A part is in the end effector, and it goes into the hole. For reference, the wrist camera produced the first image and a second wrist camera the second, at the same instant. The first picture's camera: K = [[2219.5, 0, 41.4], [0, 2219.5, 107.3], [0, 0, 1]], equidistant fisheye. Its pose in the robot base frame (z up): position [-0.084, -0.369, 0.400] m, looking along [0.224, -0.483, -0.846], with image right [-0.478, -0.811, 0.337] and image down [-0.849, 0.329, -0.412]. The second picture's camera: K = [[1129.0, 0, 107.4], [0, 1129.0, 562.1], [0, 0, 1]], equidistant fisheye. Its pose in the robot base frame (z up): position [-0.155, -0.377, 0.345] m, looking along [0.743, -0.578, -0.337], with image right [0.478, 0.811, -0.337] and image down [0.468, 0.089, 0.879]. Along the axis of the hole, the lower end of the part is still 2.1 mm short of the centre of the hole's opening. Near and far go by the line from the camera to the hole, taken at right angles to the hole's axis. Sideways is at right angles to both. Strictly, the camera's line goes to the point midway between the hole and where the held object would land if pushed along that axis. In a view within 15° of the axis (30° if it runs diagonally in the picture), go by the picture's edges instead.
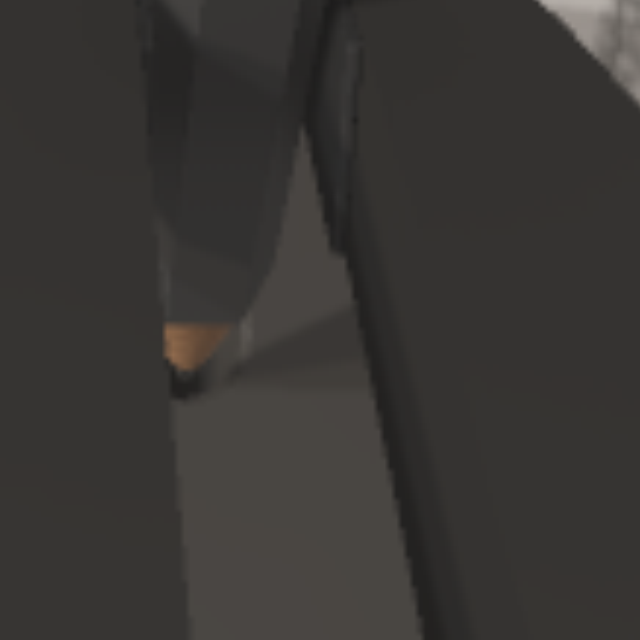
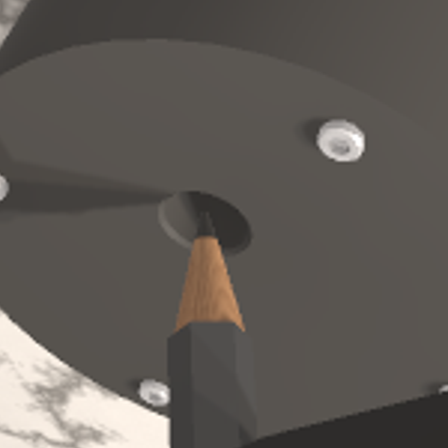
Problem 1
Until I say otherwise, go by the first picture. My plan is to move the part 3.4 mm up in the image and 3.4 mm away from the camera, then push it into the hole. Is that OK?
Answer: Not yet. Tilt the part's tail end 16.6 degrees down in the image and 11.7 degrees away from the camera, pivoting on its leading end. Then make that move, and slide it straight in.

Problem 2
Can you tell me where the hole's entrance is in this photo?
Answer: (174,323)

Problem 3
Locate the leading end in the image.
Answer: (183,374)

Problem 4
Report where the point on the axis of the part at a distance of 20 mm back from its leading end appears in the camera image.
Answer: (201,252)

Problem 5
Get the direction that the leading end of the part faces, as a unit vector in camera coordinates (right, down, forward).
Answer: [0.00, 0.51, 0.86]

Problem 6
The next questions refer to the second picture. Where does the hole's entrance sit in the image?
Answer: (204,224)

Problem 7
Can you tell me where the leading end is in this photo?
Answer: (204,213)

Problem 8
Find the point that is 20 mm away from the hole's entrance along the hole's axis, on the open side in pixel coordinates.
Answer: (155,346)

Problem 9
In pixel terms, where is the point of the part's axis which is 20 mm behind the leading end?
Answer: (210,354)

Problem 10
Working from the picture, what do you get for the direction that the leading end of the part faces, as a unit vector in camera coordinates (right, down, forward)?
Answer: [0.00, -0.96, 0.28]

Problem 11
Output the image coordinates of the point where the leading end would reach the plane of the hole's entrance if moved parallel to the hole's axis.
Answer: (209,201)

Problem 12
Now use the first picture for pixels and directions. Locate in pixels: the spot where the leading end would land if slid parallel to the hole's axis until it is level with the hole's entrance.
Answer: (173,383)

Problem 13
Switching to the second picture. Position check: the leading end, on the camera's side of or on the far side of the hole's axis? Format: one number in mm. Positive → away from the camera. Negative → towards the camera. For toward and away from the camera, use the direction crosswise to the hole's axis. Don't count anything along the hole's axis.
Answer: -4.8

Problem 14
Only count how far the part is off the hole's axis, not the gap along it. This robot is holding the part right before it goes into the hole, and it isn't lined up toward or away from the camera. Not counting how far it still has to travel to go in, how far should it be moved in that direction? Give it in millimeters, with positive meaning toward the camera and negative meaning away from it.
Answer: -4.8 mm

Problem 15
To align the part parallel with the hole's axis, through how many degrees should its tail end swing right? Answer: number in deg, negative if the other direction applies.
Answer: -20.1

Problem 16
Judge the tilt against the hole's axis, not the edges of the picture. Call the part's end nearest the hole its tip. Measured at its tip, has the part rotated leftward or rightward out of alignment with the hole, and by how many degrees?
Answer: Leftward, 20.1°
